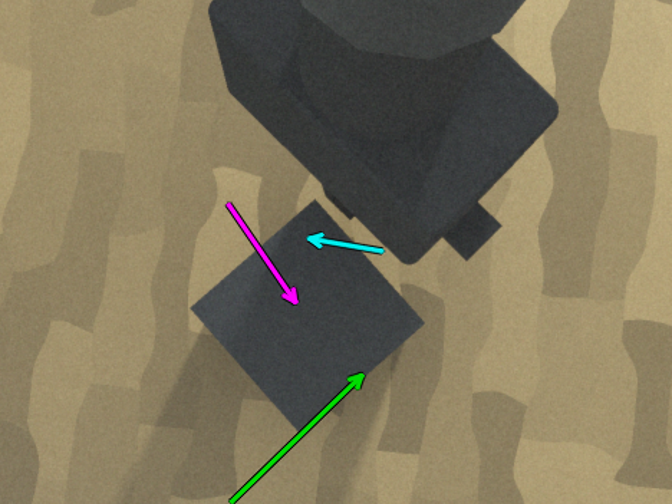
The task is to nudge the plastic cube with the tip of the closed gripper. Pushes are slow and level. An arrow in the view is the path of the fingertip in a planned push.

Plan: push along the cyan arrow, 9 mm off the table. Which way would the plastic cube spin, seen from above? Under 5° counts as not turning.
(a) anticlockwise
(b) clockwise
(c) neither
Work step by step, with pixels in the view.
The push goes from [381, 251] to [309, 238].
In the view, it goes mostly left.
The center of mass is at [307, 321].
The push's line passes above the center of mass.
Pushing left, above the center of mass, turns it counterclockwise.
Answer: a
